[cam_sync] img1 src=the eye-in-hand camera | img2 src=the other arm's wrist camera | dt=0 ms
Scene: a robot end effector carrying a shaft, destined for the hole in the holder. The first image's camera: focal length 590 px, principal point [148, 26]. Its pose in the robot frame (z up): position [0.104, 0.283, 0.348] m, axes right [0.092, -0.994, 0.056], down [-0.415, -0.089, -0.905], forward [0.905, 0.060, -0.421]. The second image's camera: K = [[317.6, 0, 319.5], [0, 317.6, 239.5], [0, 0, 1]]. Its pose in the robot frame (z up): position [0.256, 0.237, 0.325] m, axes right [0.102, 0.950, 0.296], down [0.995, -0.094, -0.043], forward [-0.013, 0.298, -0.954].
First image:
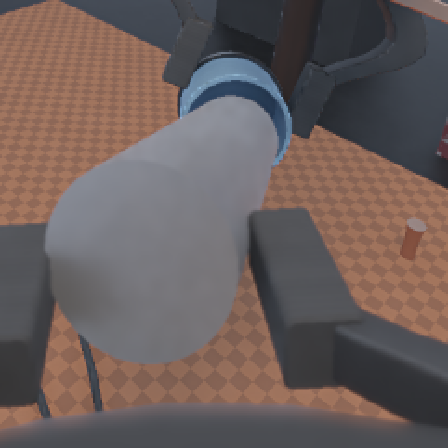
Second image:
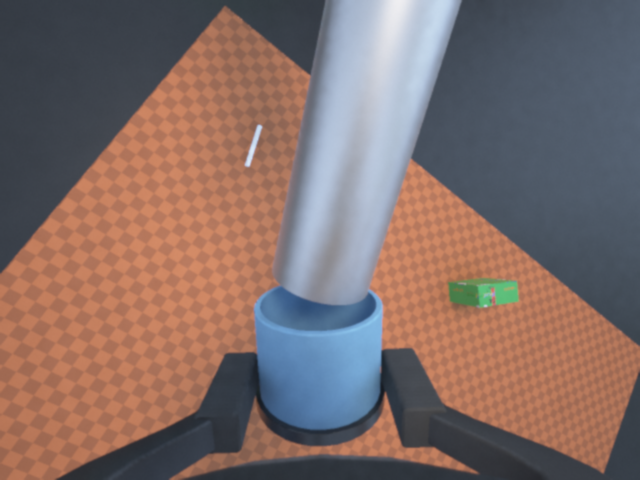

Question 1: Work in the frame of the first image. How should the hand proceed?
Swing the shaft's back end 8 degrees right and 13 degrees to the far side, pivoting on its tip. Then push it straight in.
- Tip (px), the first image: [232, 140]
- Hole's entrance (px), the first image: [235, 129]
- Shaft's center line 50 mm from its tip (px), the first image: [207, 172]
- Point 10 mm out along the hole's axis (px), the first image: [237, 139]
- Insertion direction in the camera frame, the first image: [0.07, -0.16, 0.98]
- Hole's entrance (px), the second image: [318, 301]
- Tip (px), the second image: [320, 277]
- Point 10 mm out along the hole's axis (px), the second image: [317, 269]
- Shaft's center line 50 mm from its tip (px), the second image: [366, 100]
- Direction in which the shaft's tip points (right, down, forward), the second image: [-0.23, 0.92, 0.33]
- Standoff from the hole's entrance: 6.8 mm
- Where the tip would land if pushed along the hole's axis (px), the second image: [320, 298]
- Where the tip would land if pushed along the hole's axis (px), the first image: [230, 133]
